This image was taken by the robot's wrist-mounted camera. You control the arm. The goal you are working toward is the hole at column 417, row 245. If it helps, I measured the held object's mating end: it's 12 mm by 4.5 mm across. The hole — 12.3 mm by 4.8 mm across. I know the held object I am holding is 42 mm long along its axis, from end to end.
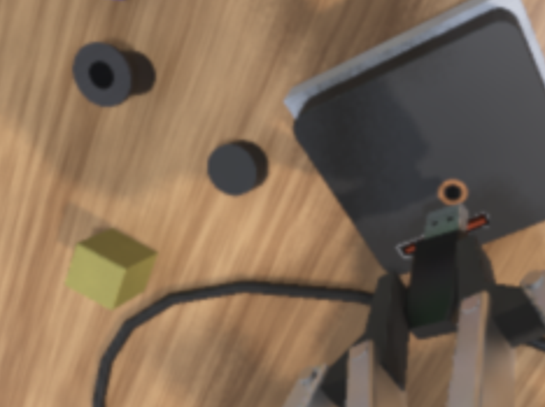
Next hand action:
Tilt the held object's rear end 3° right and 16° closer to the camera, pivoting on its tip. Roll it 3° clockwise, as seen from its rear end. Shift the held object 9 mm left and 21 mm farther from the camera. Then slide it straight in.
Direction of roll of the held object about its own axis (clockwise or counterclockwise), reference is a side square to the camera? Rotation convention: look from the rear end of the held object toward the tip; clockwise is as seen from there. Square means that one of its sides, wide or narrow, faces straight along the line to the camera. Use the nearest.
counterclockwise
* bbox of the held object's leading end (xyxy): [427, 201, 468, 222]
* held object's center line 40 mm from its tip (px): (434, 323)
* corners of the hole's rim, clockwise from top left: (397, 246), (430, 234), (437, 244), (404, 257)
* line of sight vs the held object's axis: 47°
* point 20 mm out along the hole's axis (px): (413, 282)
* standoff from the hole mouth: 11 mm
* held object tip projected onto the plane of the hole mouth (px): (448, 194)
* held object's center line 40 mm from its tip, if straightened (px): (444, 295)
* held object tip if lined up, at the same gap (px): (415, 265)
